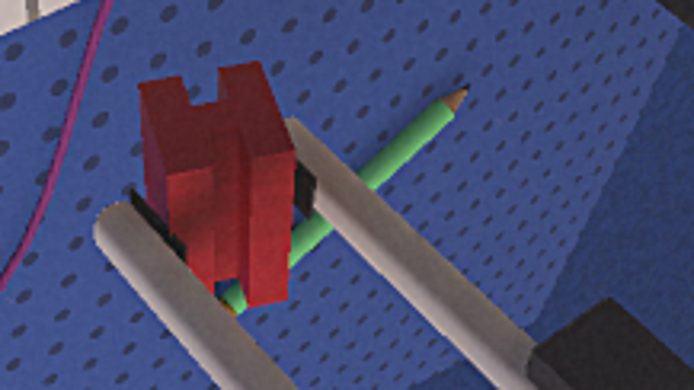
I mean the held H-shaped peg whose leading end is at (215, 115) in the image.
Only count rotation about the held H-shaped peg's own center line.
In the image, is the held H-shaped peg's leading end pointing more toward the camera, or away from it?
Toward
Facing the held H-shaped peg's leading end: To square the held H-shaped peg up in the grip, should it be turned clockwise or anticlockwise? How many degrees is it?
Anticlockwise, 21°
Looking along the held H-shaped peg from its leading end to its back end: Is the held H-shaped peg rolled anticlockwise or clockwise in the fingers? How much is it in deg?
Clockwise, 21°
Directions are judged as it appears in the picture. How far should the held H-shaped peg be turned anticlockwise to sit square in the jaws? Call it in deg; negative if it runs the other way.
21
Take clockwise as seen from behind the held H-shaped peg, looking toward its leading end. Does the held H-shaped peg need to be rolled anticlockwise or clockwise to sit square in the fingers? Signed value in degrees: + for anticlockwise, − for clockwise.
-21
